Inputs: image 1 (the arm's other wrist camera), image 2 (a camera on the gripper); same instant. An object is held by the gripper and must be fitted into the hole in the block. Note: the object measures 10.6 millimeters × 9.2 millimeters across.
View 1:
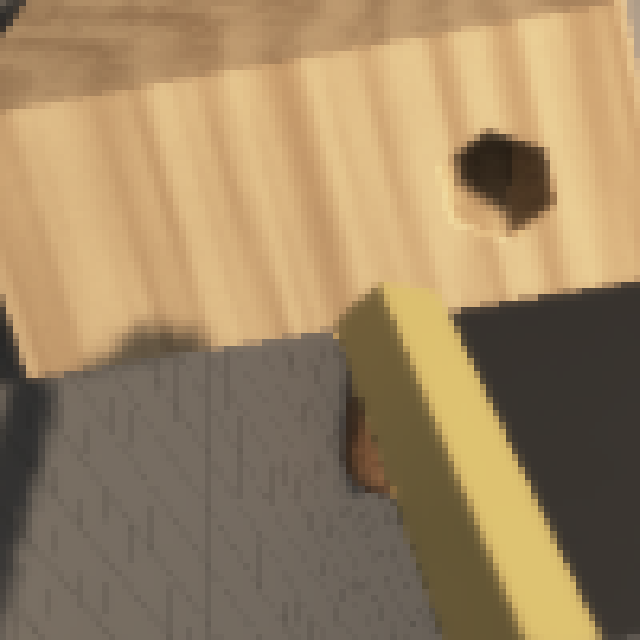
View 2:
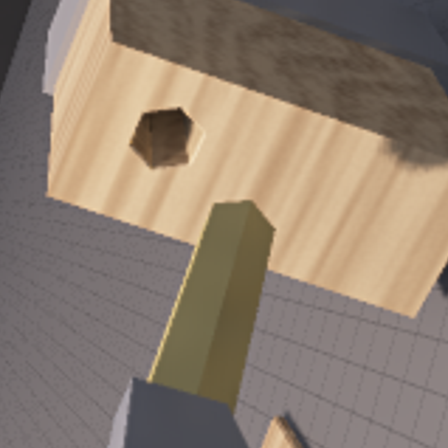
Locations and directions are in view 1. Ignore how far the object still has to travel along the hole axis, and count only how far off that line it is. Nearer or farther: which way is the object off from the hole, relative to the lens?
Farther
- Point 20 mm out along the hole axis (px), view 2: (174, 202)
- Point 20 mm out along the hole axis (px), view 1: (493, 284)
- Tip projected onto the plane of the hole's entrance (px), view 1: (409, 210)
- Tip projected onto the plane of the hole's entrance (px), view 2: (221, 152)
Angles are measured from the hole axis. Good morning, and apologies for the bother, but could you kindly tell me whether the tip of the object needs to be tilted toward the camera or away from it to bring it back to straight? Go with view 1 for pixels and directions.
Toward
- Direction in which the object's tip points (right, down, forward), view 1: [-0.21, -0.37, 0.91]
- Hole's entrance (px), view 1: (497, 186)
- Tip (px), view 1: (393, 332)
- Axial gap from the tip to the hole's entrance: 24 mm
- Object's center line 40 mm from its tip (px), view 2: (195, 377)
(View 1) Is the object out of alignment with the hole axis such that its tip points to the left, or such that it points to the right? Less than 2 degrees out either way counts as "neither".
Left
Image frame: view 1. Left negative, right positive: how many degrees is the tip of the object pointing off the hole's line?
-14°
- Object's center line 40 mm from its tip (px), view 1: (502, 601)
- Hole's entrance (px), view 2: (167, 139)
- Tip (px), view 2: (237, 230)
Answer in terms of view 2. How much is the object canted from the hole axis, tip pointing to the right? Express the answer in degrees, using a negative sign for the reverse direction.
12
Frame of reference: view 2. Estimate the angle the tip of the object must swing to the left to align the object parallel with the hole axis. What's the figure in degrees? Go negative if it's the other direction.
12
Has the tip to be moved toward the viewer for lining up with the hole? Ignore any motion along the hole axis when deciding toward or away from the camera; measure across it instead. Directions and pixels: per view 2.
Yes
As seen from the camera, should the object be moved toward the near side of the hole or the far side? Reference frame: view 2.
near
